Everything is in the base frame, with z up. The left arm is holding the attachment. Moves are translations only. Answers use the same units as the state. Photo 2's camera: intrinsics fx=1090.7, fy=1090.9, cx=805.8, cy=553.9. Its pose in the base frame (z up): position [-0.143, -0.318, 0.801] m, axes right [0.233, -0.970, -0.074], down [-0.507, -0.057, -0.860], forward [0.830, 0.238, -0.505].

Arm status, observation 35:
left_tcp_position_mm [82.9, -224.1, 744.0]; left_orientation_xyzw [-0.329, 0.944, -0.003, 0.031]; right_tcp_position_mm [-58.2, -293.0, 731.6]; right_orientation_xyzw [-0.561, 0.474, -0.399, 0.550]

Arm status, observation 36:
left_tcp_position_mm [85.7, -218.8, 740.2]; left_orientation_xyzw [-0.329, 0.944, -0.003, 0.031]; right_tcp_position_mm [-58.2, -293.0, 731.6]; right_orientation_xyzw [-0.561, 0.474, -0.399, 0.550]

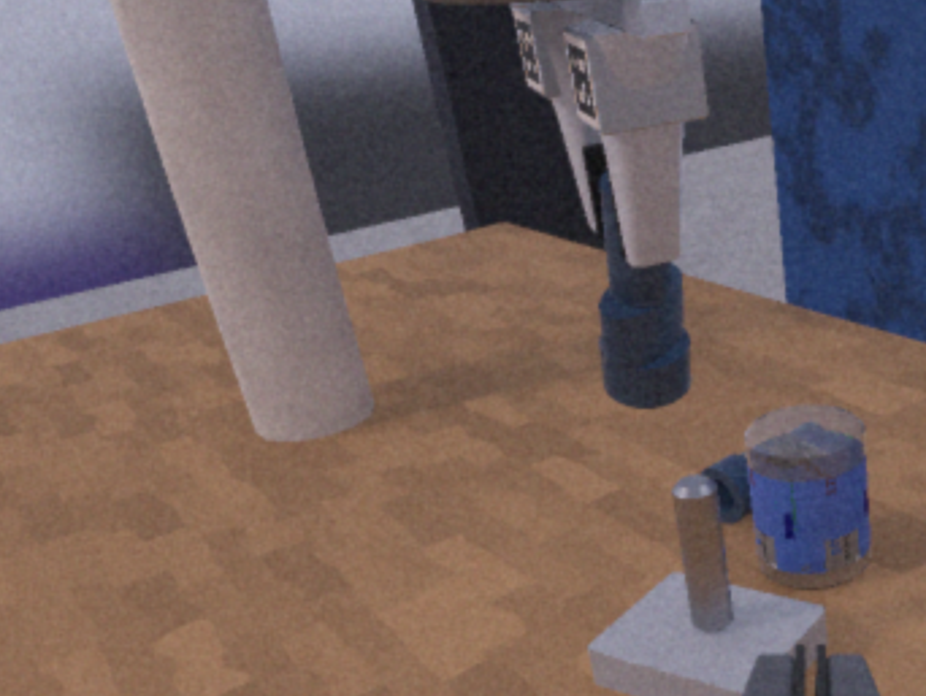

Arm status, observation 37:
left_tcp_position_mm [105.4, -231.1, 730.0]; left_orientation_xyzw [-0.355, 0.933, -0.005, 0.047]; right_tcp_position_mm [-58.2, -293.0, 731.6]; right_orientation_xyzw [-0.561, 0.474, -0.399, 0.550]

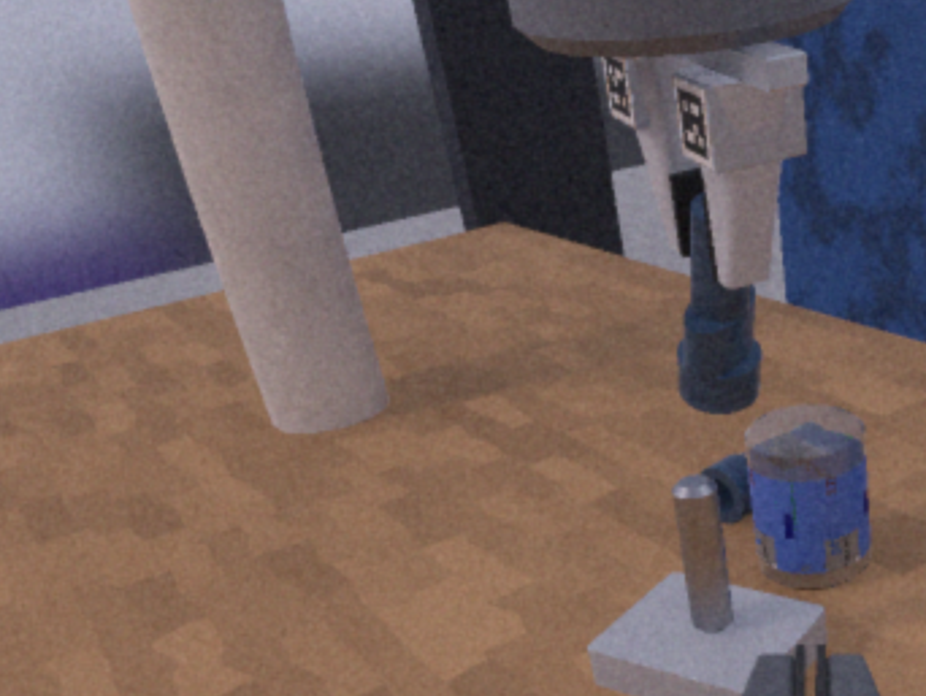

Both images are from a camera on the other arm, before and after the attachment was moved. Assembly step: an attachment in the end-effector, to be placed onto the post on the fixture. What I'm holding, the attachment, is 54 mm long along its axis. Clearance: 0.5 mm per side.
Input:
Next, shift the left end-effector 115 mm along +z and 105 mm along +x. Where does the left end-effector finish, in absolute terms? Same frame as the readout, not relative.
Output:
[210.4, -231.1, 845.0]
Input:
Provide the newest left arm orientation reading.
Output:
[-0.355, 0.933, -0.005, 0.047]
